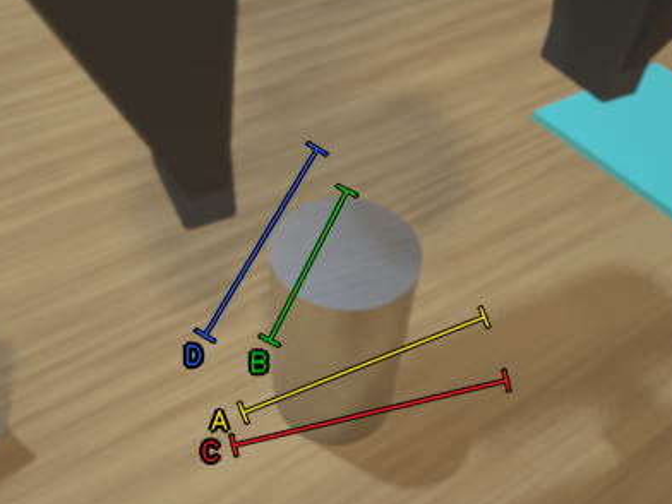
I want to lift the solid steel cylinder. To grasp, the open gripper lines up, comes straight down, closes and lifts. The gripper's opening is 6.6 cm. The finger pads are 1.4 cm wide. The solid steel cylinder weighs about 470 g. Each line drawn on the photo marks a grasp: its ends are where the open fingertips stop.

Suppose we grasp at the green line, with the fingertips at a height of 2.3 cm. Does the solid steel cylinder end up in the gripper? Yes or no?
No
